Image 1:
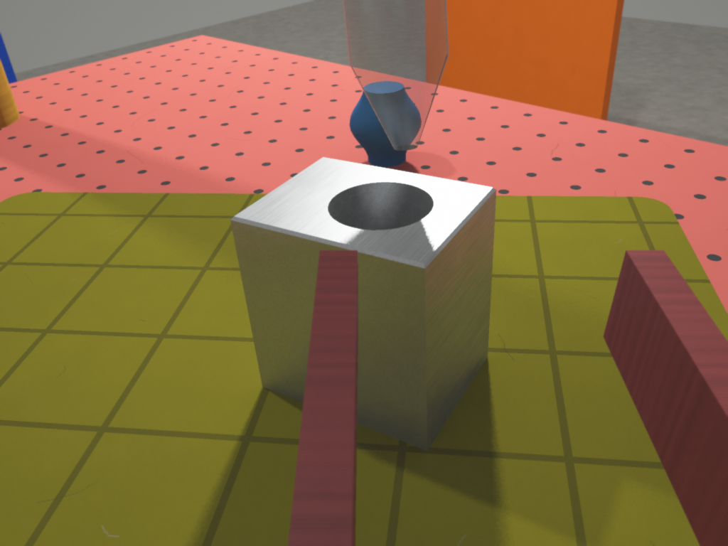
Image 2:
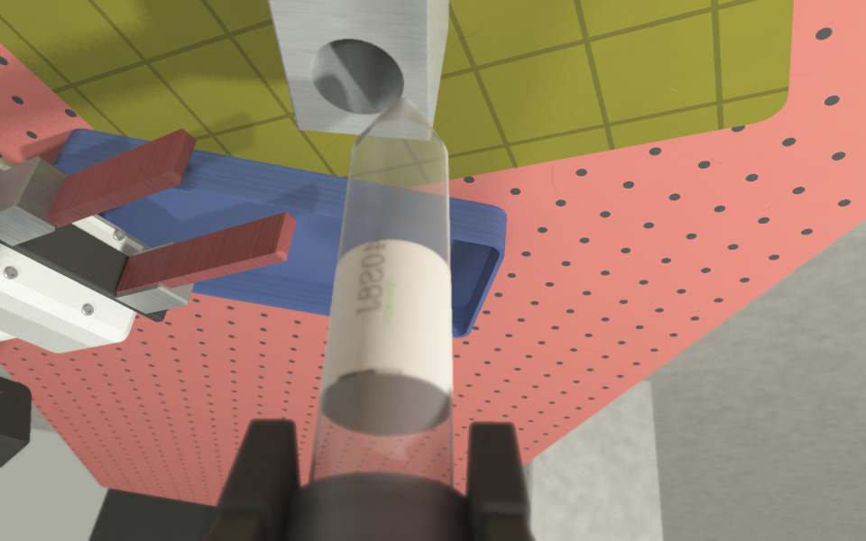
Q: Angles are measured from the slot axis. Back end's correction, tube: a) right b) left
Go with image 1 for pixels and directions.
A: a
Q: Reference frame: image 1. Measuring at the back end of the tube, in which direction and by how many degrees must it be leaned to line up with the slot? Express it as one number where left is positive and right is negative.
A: -3°
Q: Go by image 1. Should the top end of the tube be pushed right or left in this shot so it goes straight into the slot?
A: Right.
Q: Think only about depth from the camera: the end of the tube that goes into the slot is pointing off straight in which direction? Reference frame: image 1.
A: Toward the camera
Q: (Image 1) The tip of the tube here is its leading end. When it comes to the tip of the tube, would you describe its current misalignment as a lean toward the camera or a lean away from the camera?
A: Toward
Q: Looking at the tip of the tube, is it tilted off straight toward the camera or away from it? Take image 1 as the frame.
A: Toward
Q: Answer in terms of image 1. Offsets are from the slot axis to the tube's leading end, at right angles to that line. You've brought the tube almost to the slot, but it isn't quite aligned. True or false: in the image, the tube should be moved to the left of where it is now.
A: True
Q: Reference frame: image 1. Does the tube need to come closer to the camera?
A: Yes.
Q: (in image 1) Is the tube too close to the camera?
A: No.
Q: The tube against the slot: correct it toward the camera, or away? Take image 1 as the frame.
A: toward the camera
